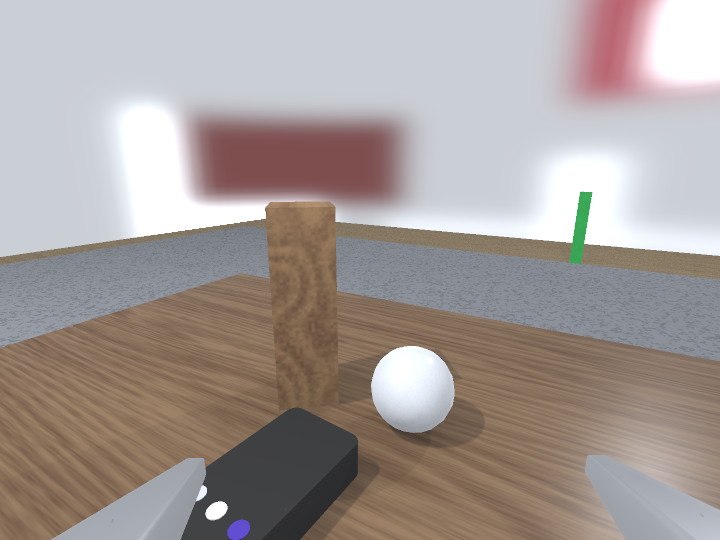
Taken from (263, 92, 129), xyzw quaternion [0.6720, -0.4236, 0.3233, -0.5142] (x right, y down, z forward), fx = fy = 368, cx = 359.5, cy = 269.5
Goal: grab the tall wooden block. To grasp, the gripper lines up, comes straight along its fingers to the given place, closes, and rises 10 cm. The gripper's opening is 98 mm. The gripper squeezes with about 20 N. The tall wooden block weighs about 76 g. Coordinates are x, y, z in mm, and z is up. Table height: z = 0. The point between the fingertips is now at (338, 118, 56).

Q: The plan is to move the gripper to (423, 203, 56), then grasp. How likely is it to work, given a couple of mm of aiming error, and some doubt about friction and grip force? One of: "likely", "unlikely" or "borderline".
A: likely
